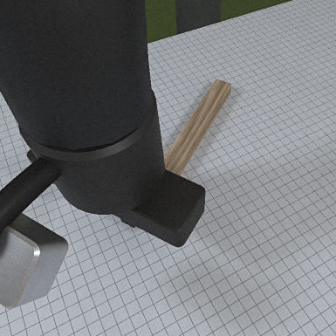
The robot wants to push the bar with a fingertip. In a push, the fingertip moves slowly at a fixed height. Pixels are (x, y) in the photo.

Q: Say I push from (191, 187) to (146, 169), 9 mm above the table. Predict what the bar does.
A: It slides, and turns clockwise by about 20° (seen from above).
